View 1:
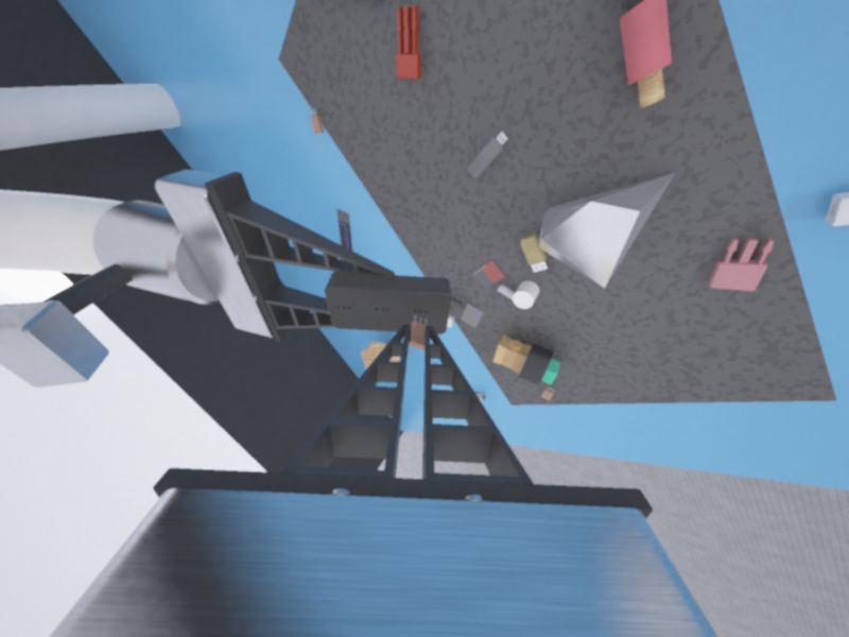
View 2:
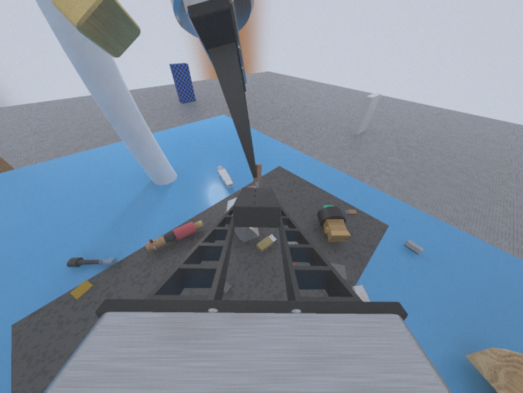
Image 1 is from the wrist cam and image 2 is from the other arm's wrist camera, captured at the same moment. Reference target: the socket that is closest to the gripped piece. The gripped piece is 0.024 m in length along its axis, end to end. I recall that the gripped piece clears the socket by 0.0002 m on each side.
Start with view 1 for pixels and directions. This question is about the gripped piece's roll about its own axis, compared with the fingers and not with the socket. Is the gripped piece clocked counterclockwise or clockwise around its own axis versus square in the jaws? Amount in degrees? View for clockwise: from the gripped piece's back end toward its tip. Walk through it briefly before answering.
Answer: Across its tip, its midline runs from [414, 315] to [426, 319]
Square in the fingers, that would run from [414, 316] to [427, 317]
So it's rolled about 21° clockwise
Answer: 21 degrees clockwise

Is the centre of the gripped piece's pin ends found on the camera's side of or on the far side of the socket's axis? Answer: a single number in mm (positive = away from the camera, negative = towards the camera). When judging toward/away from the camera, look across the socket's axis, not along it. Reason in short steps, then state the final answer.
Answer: View 1: tip at [420, 317], socket at [420, 311]
View 2: tip at [257, 187], socket at [255, 190]
Let g be the gap along the axis, d the offset away from view 1's camera, and s the offset to the right in view 1
s ≈ 0.2 mm
In view 1 it looks 3.5 mm out along the axis: 0.67 g + 0.74 d = 3.5
In view 2 it looks 3.1 mm out along the axis: 0.98 g + 0.2 s = 3.1
Solving: g = 3.1 mm, d = 1.9 mm
Answer: 1.9

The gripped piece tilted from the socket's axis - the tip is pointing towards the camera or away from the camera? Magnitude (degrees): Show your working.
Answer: Tip at [420, 317]
20 mm back along its center line: [418, 340]
If it were straight, that would be at [419, 341]
The difference has a component of 0.1 px towards the camera
At about 1.16 px/mm, that's 0.1 / 1.16 = 0.1 mm
Its back end leans asin(0.1 / 20) = 0° that way
Answer: 0 degrees

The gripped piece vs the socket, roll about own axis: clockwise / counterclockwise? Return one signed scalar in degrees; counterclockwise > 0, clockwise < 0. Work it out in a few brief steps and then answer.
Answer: Across its tip, its midline runs from [414, 315] to [426, 319]
Matched to the socket, that would run from [414, 316] to [427, 317]
So it's rolled about 21° clockwise
Answer: -21
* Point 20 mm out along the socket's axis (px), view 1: [419, 334]
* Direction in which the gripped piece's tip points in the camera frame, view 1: [0.05, -0.68, 0.73]
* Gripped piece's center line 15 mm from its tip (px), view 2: [257, 173]
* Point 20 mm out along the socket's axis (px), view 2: [255, 171]
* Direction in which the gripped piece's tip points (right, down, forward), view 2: [-0.03, 0.96, 0.26]
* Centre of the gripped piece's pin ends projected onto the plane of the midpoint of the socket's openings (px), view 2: [257, 190]
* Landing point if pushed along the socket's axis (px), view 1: [420, 314]
